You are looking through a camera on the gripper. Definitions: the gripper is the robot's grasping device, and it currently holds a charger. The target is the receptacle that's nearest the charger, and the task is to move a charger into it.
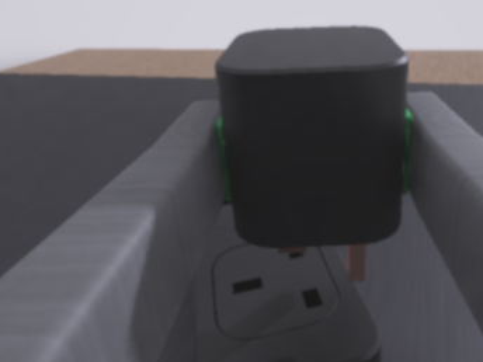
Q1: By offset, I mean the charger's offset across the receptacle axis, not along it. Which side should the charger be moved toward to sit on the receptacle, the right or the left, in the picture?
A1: left
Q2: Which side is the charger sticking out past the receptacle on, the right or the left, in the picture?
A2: right
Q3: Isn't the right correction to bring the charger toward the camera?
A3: No
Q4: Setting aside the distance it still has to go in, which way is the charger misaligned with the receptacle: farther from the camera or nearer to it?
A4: Nearer
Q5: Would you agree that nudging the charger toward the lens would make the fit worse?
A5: Yes
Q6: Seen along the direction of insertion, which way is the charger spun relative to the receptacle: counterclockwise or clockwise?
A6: It's spun clockwise.
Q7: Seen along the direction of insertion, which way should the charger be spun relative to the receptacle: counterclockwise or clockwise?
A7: It should be spun counterclockwise.
